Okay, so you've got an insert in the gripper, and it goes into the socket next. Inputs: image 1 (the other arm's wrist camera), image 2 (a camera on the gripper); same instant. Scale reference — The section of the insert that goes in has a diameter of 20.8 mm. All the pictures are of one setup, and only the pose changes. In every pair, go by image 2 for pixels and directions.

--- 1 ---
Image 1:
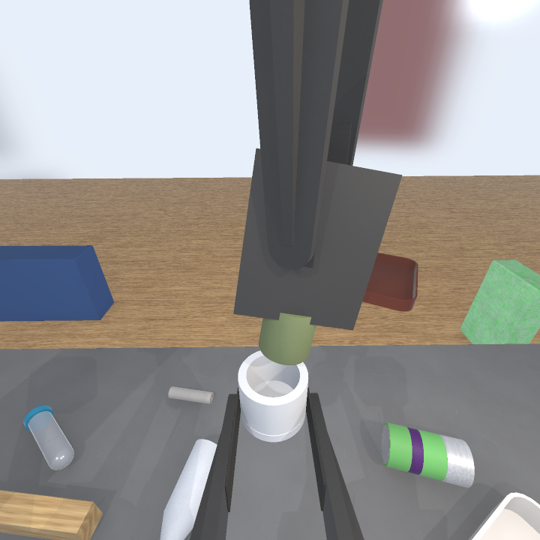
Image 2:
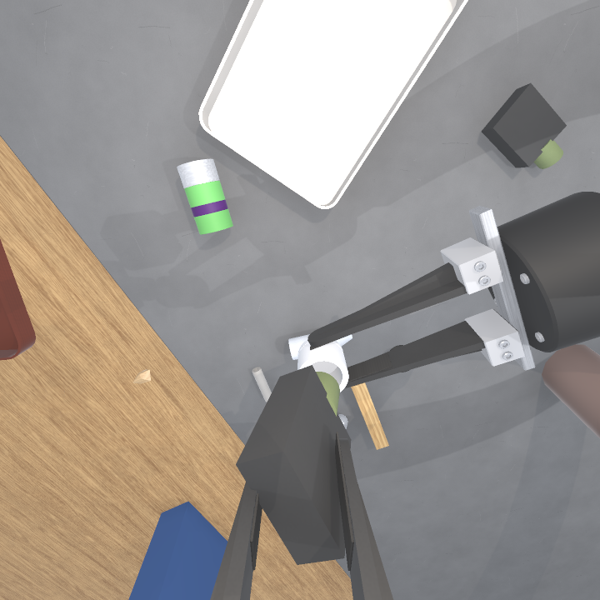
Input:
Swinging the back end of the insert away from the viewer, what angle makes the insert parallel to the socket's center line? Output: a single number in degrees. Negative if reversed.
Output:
7
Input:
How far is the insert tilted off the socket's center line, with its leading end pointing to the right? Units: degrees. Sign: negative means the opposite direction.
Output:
11
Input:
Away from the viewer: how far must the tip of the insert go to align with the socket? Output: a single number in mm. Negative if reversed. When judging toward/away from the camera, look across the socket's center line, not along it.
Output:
3.8
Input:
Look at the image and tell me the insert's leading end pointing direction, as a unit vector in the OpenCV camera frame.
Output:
[0.20, -0.28, 0.94]

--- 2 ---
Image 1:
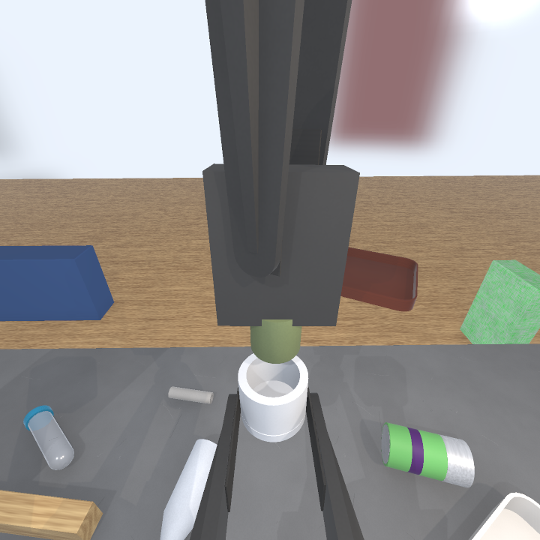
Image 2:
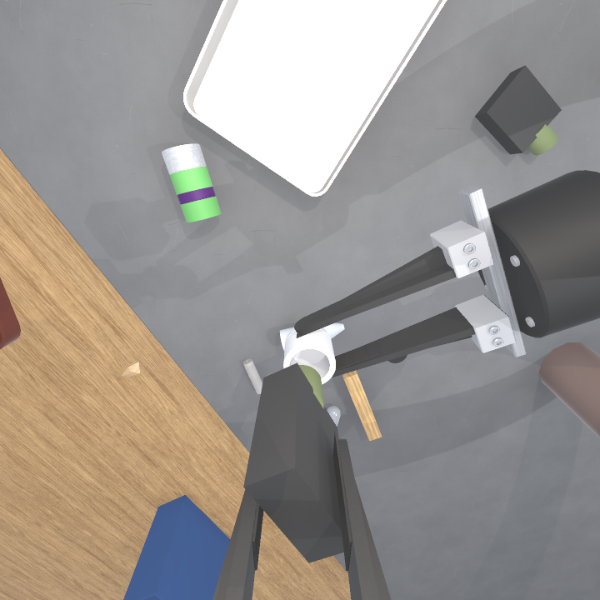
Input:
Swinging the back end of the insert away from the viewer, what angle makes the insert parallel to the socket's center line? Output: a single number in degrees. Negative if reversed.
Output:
1
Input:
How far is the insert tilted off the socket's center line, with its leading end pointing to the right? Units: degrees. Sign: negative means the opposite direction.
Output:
1
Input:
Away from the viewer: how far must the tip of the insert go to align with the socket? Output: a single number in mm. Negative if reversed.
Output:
-1.0
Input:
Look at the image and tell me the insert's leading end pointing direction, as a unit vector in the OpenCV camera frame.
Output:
[0.00, -0.38, 0.93]

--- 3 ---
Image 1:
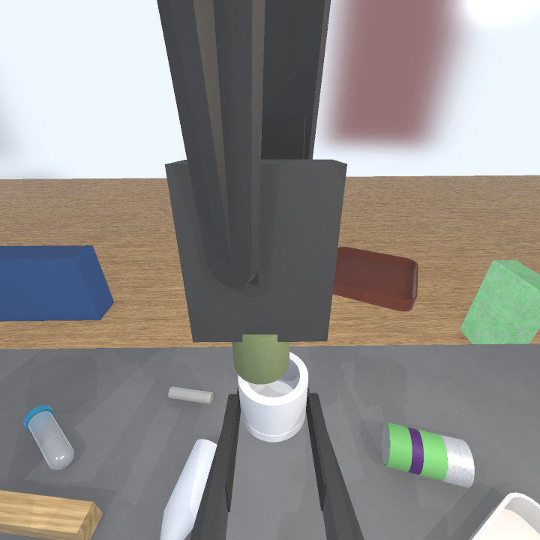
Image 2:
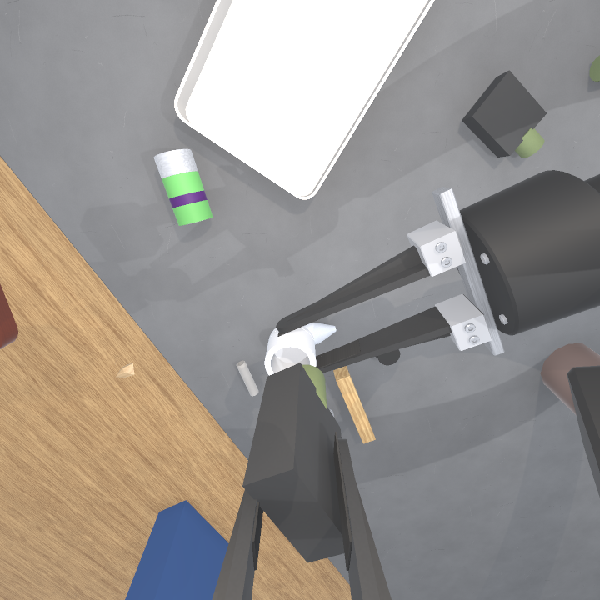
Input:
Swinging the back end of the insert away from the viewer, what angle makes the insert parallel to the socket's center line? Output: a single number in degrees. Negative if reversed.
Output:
-1
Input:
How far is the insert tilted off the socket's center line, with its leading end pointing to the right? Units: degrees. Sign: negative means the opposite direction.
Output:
2
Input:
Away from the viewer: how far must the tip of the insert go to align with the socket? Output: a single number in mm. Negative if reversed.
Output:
-0.3
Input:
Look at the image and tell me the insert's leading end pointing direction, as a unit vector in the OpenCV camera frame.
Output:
[0.04, -0.39, 0.92]

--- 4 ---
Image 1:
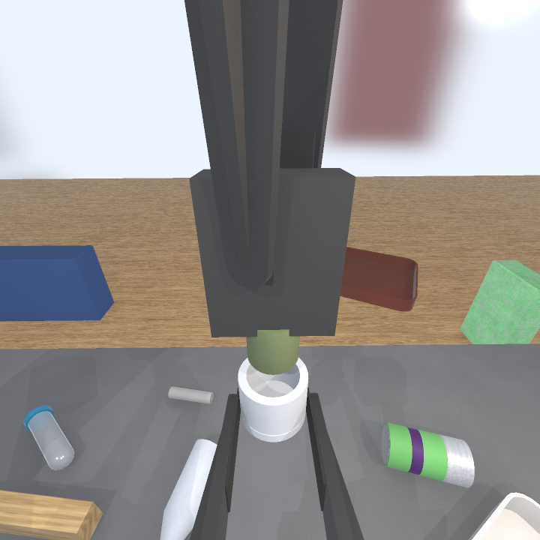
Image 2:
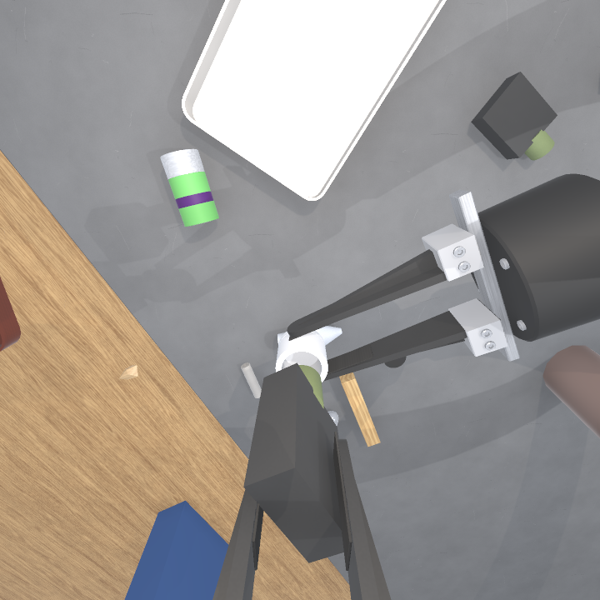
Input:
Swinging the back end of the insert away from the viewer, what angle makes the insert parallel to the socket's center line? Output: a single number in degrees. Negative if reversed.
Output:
0
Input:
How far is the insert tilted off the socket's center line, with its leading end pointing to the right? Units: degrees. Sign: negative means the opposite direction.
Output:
0
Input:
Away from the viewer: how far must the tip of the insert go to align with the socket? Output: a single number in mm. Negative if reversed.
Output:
0.0
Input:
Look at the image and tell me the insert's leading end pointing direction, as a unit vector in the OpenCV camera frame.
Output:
[0.00, -0.38, 0.93]

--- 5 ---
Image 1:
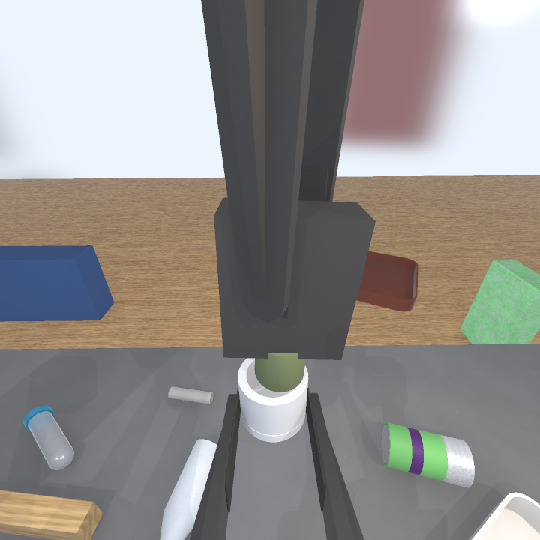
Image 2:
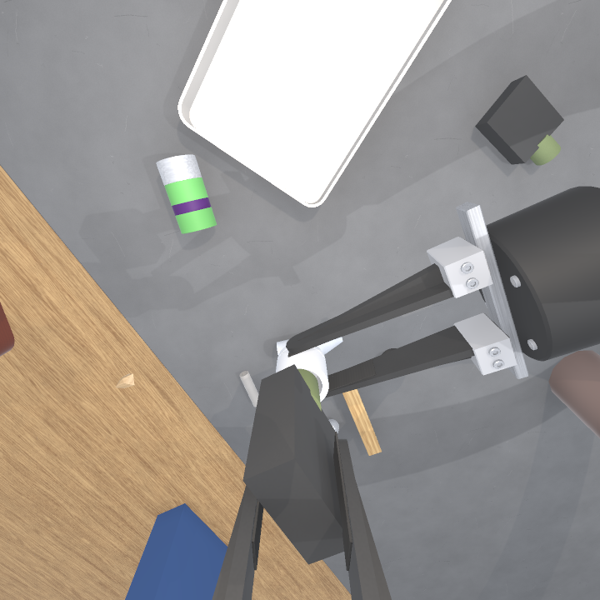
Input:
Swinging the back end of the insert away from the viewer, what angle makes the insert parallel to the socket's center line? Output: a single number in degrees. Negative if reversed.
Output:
4
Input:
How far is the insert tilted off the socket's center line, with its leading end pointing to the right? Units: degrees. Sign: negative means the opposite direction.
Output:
-1
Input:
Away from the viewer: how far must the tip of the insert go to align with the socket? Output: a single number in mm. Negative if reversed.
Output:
2.2
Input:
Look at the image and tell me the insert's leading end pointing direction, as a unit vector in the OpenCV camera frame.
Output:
[-0.02, -0.32, 0.95]

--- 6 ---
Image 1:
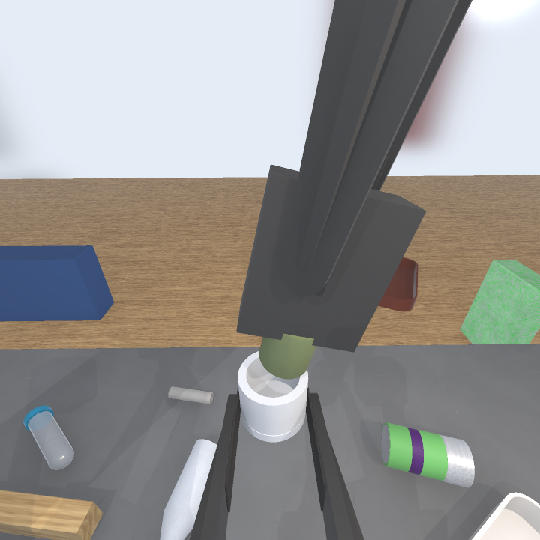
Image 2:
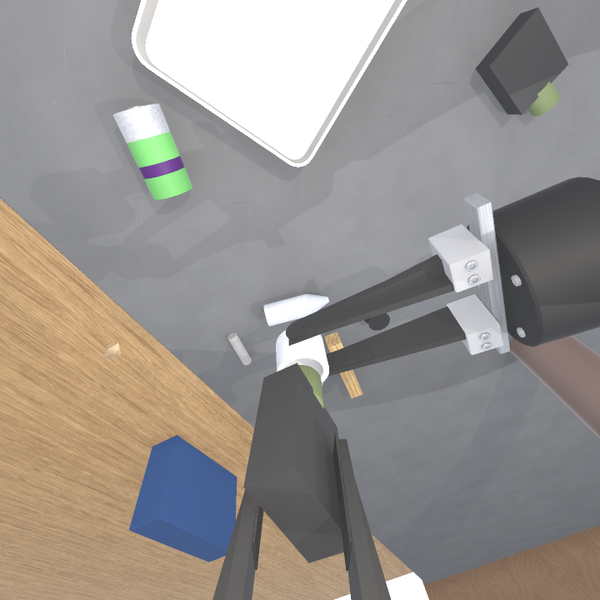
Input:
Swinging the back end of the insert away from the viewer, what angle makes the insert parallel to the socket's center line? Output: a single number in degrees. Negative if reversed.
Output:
13
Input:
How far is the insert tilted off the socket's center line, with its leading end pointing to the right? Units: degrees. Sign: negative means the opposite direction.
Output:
4
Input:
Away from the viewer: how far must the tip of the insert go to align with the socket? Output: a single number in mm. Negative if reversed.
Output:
3.9
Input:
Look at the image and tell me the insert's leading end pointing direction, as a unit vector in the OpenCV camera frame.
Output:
[0.00, -0.38, 0.93]
